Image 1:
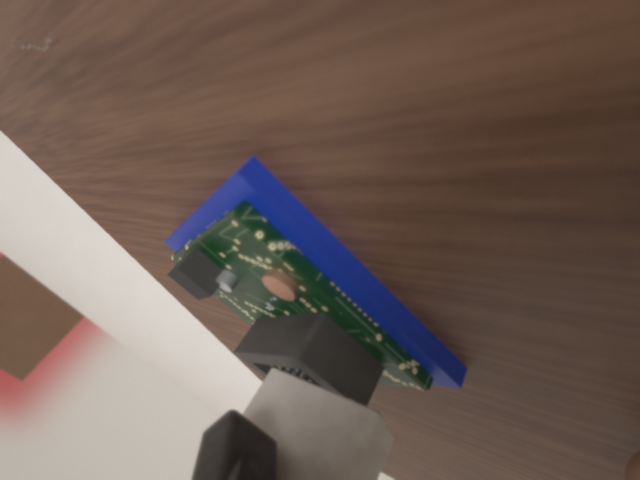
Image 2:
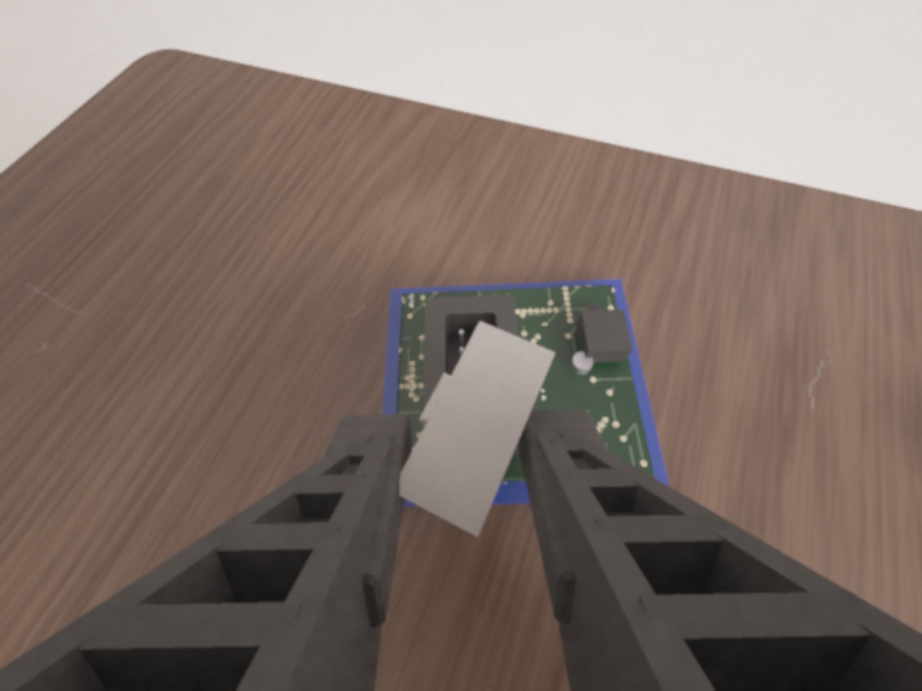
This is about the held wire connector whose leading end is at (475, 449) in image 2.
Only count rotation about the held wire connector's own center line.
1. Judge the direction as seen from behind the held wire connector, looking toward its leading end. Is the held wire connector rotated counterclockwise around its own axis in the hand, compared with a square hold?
No

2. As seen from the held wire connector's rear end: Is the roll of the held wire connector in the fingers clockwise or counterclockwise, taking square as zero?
Clockwise

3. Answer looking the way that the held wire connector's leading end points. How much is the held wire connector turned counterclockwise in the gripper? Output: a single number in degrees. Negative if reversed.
-27

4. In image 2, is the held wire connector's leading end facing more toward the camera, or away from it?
Away

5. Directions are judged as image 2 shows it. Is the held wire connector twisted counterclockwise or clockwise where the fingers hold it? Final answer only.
Clockwise
